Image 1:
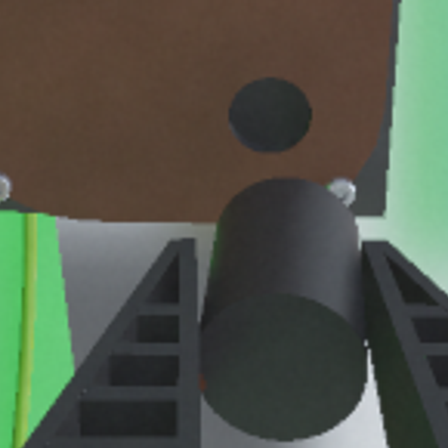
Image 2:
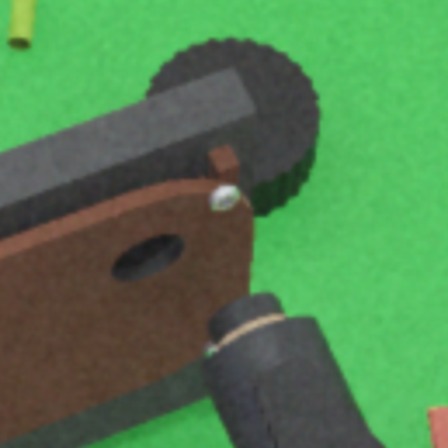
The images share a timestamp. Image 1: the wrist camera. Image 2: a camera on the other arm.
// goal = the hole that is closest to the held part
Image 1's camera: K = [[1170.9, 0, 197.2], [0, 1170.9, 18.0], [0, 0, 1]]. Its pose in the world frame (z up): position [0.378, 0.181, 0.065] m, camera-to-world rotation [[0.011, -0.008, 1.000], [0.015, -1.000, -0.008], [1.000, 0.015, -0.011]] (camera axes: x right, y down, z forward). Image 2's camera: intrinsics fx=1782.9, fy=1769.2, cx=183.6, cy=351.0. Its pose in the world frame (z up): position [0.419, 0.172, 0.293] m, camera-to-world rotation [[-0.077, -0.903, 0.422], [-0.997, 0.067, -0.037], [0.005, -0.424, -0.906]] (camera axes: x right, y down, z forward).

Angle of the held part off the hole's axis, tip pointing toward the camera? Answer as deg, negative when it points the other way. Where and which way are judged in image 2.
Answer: 4.5
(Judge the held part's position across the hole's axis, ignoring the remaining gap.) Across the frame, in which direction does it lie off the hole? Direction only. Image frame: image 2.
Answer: right
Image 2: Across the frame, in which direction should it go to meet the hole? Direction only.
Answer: left
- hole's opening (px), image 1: [270, 116]
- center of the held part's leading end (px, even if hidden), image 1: [288, 218]
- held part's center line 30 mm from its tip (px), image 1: [280, 361]
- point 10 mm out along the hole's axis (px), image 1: [273, 149]
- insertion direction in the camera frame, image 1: [0.02, -0.34, 0.94]
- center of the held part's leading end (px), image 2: [241, 310]
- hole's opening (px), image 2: [148, 258]
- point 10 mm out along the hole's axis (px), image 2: [177, 316]
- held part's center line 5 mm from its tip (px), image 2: [256, 342]
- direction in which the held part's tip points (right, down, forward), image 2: [-0.39, -0.87, 0.31]
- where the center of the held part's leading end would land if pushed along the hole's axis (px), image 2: [200, 231]
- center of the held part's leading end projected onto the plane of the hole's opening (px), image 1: [282, 169]
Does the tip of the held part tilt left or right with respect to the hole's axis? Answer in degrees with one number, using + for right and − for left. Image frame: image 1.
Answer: 4.6
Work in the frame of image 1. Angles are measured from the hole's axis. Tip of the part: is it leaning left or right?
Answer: Right.
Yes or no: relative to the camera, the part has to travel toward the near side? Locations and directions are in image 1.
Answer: Yes
